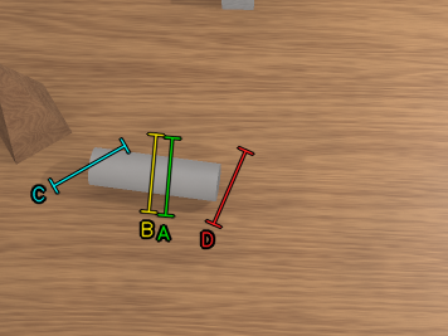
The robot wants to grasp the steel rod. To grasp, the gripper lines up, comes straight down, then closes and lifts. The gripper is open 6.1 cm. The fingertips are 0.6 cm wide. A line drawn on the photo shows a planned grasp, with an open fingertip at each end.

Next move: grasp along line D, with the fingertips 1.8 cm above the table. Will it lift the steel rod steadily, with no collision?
No.
